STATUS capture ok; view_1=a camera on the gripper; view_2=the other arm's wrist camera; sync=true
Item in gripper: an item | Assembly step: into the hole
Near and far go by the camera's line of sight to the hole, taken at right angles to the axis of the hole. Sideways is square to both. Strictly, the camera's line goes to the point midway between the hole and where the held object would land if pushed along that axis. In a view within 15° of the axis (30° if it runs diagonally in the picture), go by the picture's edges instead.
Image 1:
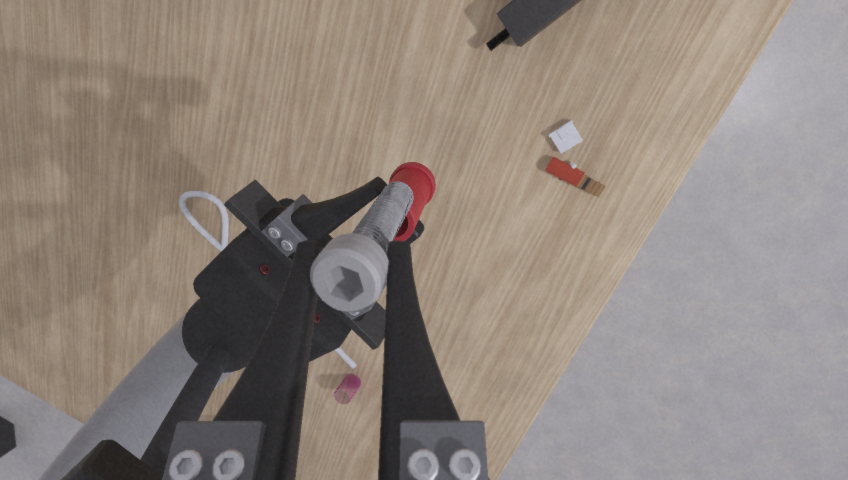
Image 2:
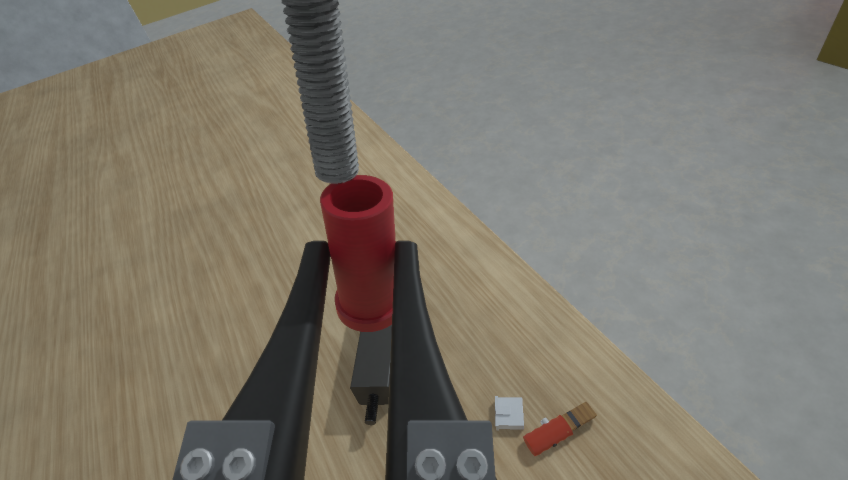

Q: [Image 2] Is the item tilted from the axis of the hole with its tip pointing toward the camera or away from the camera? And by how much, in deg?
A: Toward, 1°
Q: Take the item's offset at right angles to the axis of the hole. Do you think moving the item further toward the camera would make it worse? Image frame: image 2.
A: No
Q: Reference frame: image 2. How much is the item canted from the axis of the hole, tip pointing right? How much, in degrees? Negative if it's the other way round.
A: 0
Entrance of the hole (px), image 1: [391, 222]
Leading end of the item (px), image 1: [398, 195]
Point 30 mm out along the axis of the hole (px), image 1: [369, 259]
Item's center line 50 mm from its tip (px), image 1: [360, 257]
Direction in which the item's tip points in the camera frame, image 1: [0.16, -0.42, 0.89]
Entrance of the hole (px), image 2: [356, 195]
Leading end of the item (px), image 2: [337, 171]
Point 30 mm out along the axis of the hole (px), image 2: [342, 81]
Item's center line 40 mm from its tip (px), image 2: [312, 13]
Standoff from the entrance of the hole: 0.3 mm
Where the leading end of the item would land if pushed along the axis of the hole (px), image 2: [337, 172]
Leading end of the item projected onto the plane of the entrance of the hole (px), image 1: [398, 195]
